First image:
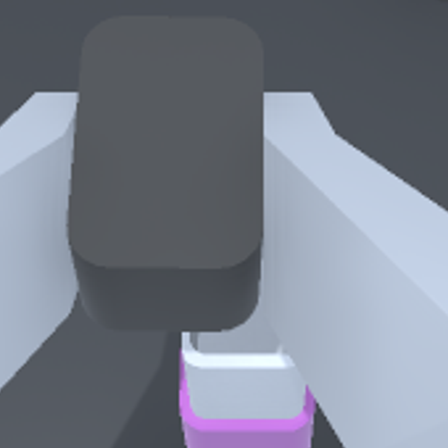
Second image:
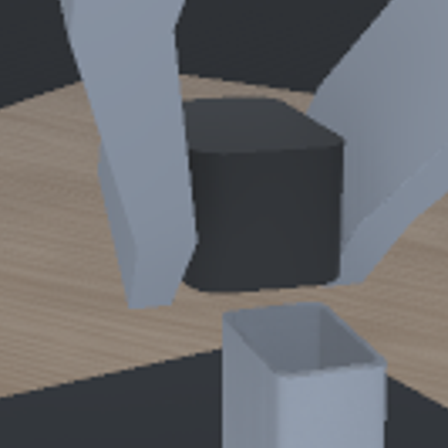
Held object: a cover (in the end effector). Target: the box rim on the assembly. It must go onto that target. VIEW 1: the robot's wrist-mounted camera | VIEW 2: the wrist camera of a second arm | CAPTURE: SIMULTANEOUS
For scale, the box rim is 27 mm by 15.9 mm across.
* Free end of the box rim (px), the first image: [245, 265]
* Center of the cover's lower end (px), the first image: [173, 208]
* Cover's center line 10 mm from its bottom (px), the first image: [171, 169]
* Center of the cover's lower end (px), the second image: [235, 256]
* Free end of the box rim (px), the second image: [301, 337]
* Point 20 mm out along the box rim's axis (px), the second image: [303, 197]
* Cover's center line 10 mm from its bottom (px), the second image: [236, 184]
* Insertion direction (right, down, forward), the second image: [0.01, 0.92, 0.40]
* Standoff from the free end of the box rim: 11.9 mm
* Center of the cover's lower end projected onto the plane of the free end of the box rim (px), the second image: [235, 338]
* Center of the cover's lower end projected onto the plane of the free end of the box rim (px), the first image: [178, 246]

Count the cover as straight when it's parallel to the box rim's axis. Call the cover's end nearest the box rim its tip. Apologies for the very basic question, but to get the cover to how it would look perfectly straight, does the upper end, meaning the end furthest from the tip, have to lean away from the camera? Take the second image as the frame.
No

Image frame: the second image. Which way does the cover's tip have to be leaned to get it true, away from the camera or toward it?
Away

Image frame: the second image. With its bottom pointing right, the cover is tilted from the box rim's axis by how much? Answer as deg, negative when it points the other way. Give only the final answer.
-0.8
